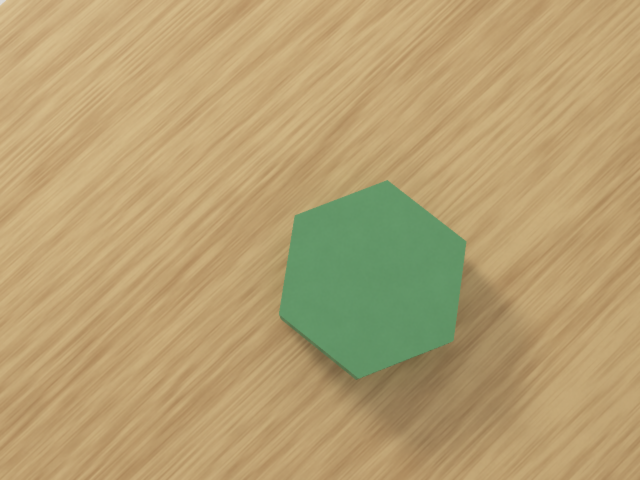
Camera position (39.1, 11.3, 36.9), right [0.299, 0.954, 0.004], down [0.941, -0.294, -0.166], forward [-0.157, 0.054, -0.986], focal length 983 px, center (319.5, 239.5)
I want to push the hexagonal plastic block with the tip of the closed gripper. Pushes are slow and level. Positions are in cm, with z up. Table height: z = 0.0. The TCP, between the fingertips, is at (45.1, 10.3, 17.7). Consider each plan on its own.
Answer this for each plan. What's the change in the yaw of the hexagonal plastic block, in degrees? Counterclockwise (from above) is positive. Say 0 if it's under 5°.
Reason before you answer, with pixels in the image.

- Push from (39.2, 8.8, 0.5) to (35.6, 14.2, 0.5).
Center of mass: (371, 281)
Path: (251, 428) to (361, 290)
Looking along the push, its line passes 0.1 cm left of the center of mass.
That leaves almost no lever to turn it.
Answer: 0

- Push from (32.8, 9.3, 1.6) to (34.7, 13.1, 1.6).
Center of mass: (371, 281)
Path: (211, 254) to (326, 272)
The line of the push goes through the center of mass.
That leaves almost no lever to turn it.
Answer: 0

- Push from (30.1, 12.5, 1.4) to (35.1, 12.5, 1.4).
Center of mass: (371, 281)
Path: (274, 160) to (313, 289)
Looking along the push, its line passes 2.1 cm right of the center of mass.
Pushing on the right turns it counterclockwise.
Answer: 23

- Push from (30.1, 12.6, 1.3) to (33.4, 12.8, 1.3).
Center of mass: (371, 281)
Path: (277, 160) to (309, 244)
Looking along the push, its line passes 1.6 cm right of the center of mass.
Pushing on the right turns it counterclockwise.
Answer: 8

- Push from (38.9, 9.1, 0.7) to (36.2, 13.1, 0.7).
Center of mass: (371, 281)
Path: (255, 419) to (339, 313)
Looking along the push, its line passes 0.2 cm left of the center of mass.
That leaves almost no lever to turn it.
Answer: 0

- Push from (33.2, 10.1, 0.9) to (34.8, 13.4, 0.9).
Center of mass: (371, 281)
Path: (236, 260) to (334, 275)
The line of the push goes through the center of mass.
That leaves almost no lever to turn it.
Answer: 0

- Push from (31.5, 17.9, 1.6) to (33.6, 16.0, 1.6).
Center of mass: (371, 281)
Path: (425, 152) to (394, 220)
Looking along the push, its line passes 0.1 cm right of the center of mass.
That leaves almost no lever to turn it.
Answer: 0
